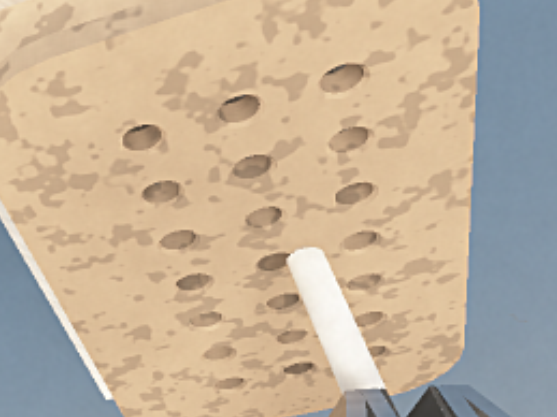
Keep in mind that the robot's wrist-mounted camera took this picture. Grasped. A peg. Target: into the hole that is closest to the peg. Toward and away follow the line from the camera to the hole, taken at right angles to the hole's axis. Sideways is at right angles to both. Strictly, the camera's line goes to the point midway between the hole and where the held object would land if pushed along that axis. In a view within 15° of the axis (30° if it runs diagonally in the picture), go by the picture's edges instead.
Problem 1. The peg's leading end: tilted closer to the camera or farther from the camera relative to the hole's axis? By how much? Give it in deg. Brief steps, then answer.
Leading end at [302, 252]
10 mm back along its center line: [334, 324]
If it were straight, that would be at [333, 323]
The difference has a component of 0.9 px farther from the camera
At about 4.13 px/mm, that's 0.9 / 4.13 = 0.2 mm
Its back end leans asin(0.2 / 10) = 1° that way, so its leading end points closer to the camera
Answer: closer, 1 degree

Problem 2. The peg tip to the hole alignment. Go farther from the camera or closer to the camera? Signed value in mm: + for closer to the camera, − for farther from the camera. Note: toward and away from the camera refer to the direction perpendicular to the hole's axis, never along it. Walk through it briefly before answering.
Leading end at [302, 252], hole at [265, 220]
Gap along the axis ≈ 6.4 mm
Pushed straight in, it lands at [284, 211]
Its miss has a component of 2.5 px closer to the camera
Scale that way ≈ 4.36 px/mm
Offset = 2.5 / 4.36 = 0.6 mm
Answer: -0.6

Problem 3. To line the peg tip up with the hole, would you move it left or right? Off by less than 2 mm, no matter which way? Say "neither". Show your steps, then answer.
Leading end at [302, 252], hole at [265, 220]
Gap along the axis ≈ 6.4 mm
Pushed straight in, it lands at [284, 211]
Its miss has a component of 21.7 px right
Scale that way ≈ 8.17 px/mm
Offset = 21.7 / 8.17 = 2.7 mm
Answer: left

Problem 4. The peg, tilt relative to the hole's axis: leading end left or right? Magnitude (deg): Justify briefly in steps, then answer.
Leading end at [302, 252]
10 mm back along its center line: [334, 324]
If it were straight, that would be at [333, 323]
The difference has a component of 0.2 px right
At about 9.22 px/mm, that's 0.2 / 9.22 = 0.0 mm
Its back end leans asin(0.0 / 10) = 0° that way
Answer: 0 degrees
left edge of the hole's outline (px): [247, 225]
